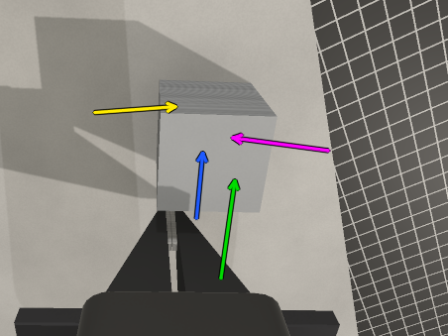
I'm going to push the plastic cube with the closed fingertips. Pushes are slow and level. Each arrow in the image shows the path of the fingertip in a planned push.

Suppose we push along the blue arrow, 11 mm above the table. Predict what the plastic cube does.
It slides along with almost no turn.
